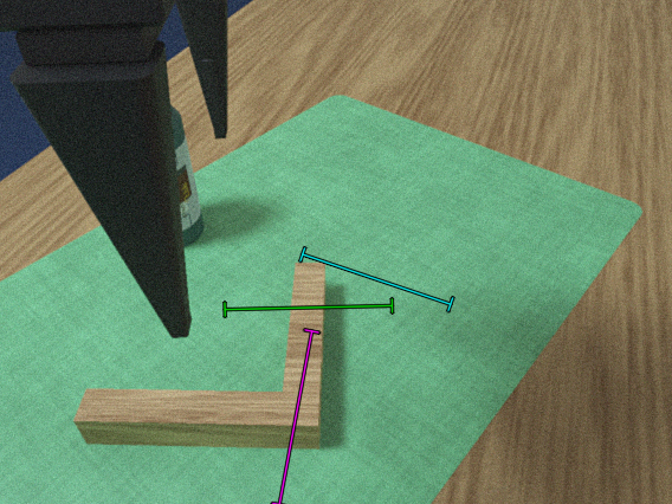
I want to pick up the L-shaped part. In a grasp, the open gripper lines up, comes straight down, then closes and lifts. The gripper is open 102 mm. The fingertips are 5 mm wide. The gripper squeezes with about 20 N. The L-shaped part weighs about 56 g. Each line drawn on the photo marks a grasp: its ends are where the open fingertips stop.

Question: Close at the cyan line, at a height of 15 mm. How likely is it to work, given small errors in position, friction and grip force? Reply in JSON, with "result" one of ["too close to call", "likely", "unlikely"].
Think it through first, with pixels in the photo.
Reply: Open fingertips: (302, 254) and (450, 304)
Way in: clear.
Between the pads: nothing. They close 5 mm to the side of it.
Answer: {"result": "unlikely"}
